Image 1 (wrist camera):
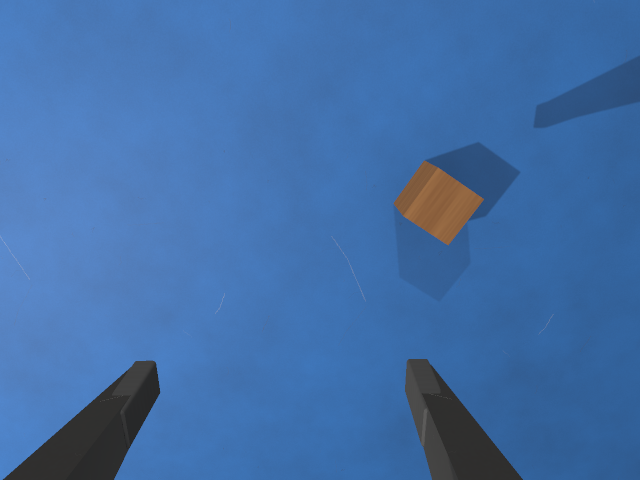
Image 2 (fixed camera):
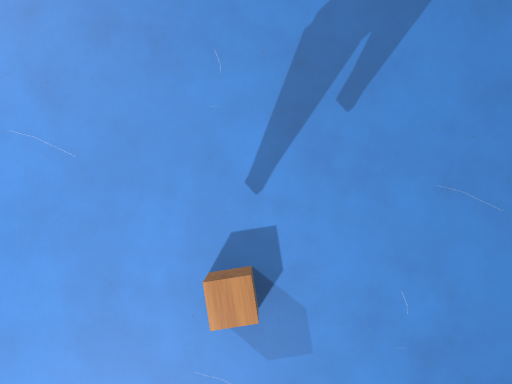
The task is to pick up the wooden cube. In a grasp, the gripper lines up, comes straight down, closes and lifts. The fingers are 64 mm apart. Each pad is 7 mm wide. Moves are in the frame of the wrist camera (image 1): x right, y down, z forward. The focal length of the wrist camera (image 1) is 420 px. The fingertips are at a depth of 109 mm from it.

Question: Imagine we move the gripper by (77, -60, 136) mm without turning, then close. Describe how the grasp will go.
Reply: It's held firmly, and lifts cleanly.

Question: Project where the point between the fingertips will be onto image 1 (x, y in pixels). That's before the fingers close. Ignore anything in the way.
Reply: (435, 197)

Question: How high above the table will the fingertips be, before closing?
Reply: 19 mm

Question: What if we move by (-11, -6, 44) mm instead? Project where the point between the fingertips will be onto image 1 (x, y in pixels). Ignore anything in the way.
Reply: (262, 320)

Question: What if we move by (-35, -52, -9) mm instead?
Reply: (130, 170)

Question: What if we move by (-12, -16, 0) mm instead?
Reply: (235, 314)

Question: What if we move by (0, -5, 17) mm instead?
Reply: (288, 340)

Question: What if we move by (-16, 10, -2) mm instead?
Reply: (217, 417)

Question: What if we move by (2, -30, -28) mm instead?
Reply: (277, 267)

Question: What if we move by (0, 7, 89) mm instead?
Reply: (299, 329)

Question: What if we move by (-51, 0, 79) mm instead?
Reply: (184, 318)
